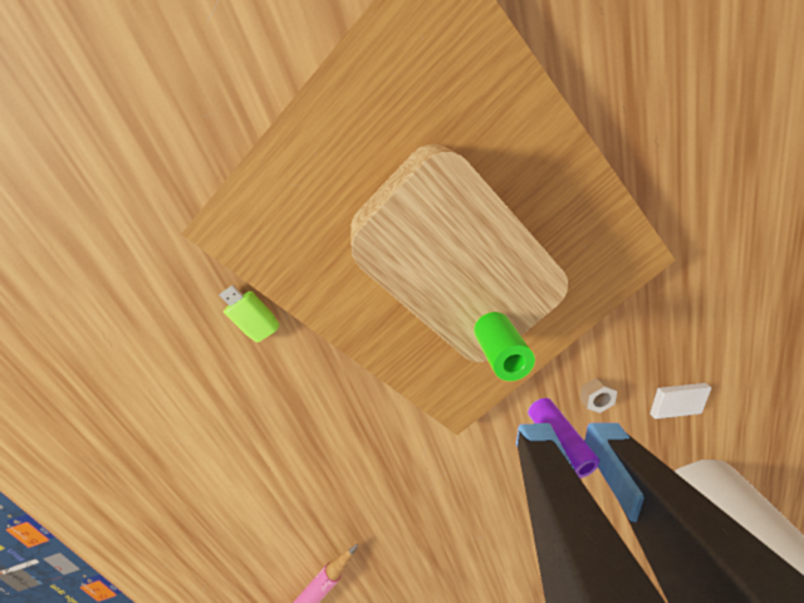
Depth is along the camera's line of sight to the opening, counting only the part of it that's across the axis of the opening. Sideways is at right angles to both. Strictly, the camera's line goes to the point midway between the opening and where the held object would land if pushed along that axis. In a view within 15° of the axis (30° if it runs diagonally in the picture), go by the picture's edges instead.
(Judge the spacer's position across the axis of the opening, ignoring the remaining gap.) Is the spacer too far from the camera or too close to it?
Too close to the camera, by 7.8 mm.
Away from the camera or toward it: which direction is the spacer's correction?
Away from the camera.
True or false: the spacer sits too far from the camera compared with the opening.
False
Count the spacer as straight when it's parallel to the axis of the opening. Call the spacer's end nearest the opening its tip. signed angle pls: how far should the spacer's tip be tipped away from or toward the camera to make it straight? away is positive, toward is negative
+11°
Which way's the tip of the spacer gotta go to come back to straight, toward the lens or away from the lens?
Away
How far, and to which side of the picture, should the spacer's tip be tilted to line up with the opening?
5° to the right
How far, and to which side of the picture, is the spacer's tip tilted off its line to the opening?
5° to the left
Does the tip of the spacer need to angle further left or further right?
Further right
